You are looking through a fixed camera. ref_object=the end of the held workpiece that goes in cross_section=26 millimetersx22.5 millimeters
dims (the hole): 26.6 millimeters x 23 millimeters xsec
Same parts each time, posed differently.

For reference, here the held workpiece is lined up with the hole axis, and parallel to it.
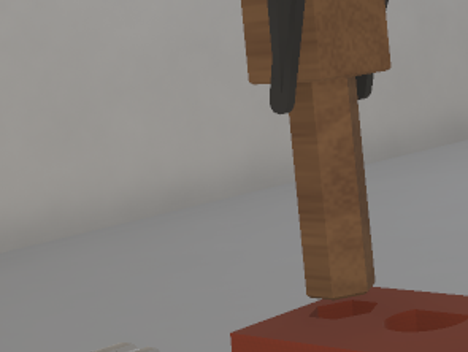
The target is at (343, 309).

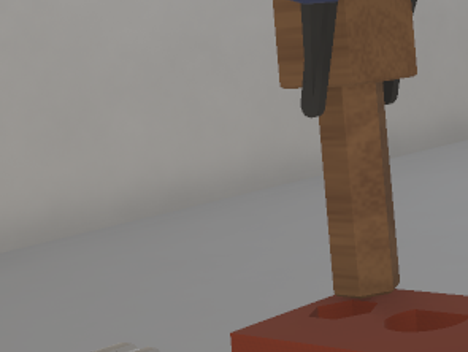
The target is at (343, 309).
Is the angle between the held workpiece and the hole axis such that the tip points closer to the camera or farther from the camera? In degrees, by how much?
1° closer
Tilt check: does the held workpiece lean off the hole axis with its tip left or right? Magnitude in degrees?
1° left
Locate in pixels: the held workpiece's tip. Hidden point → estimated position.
(367, 291)
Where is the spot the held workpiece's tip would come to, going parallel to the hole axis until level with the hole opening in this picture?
(368, 298)
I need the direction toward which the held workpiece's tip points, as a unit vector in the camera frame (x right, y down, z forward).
[0.09, 1.00, -0.01]

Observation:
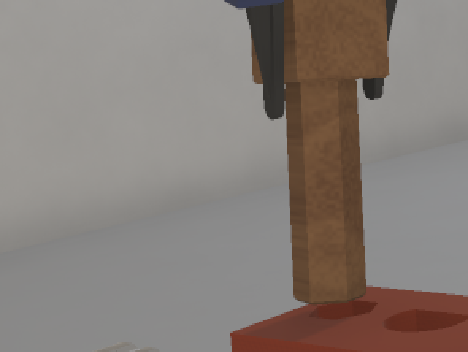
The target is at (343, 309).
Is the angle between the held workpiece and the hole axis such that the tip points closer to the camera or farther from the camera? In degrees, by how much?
3° closer
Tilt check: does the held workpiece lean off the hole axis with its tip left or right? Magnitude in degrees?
3° left
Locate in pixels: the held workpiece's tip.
(330, 298)
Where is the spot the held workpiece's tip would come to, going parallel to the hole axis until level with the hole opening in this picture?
(332, 313)
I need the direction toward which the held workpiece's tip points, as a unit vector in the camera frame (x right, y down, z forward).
[0.05, 1.00, -0.05]

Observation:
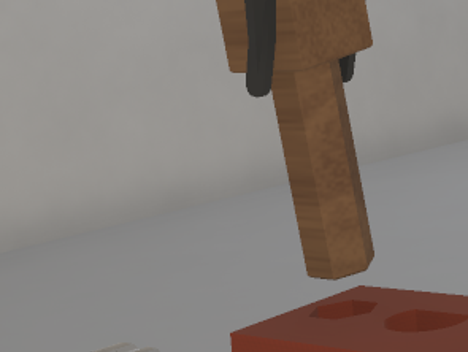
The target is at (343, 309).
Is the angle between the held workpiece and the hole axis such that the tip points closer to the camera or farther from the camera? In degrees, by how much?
7° farther
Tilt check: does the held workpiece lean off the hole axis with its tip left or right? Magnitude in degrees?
5° right
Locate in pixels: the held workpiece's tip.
(342, 268)
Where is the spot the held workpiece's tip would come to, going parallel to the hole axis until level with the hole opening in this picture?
(345, 307)
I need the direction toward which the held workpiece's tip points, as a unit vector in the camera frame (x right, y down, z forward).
[0.17, 0.98, 0.13]

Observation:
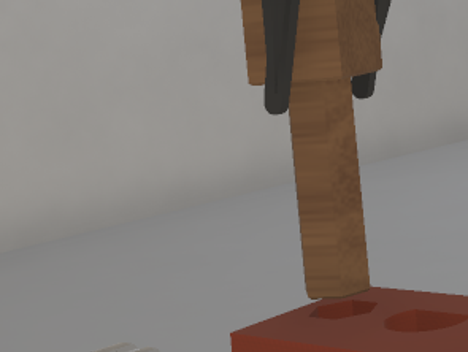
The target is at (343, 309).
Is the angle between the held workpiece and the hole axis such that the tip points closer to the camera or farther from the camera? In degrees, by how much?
0°
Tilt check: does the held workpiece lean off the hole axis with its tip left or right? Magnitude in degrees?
0°
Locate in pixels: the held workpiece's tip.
(338, 291)
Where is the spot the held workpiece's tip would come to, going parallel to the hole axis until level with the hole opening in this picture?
(339, 308)
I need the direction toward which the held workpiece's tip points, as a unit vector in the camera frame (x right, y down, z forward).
[0.09, 1.00, 0.01]

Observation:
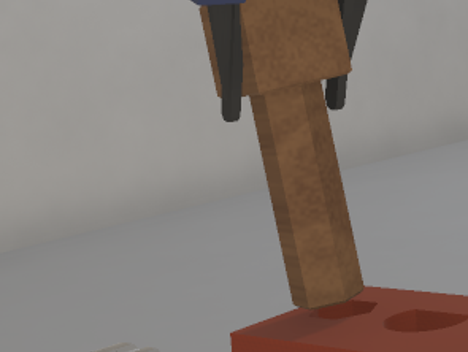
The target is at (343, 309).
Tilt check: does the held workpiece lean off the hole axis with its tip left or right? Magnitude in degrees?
6° right
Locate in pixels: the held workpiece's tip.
(329, 299)
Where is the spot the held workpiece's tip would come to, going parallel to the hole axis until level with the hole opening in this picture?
(330, 314)
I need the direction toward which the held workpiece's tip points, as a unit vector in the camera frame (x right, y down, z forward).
[0.20, 0.98, 0.02]

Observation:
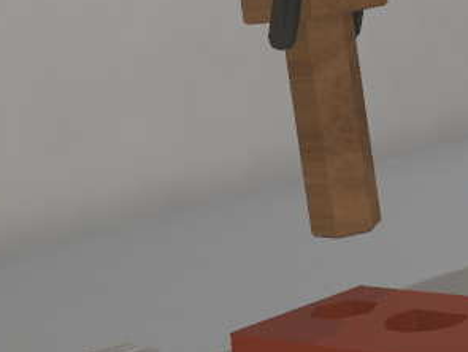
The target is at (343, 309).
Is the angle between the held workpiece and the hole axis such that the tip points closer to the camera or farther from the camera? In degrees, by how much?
3° farther
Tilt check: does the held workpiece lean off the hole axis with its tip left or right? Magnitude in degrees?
3° right
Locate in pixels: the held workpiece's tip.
(347, 230)
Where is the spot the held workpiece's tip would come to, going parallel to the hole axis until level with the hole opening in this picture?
(355, 310)
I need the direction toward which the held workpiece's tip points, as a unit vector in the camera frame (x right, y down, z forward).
[0.13, 0.99, 0.06]

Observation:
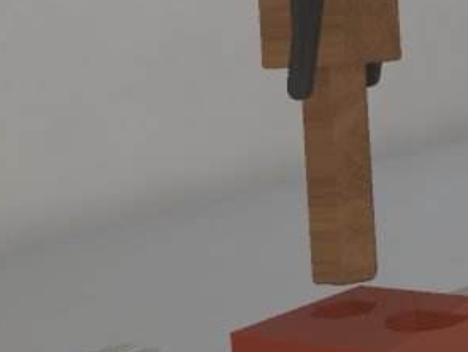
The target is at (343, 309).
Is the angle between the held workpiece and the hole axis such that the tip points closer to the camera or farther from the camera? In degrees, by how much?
2° closer
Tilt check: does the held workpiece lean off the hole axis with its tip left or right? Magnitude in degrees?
2° left
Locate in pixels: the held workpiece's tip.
(345, 279)
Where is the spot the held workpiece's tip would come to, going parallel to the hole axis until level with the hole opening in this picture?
(348, 307)
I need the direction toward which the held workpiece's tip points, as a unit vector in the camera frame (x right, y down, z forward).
[0.06, 1.00, -0.04]
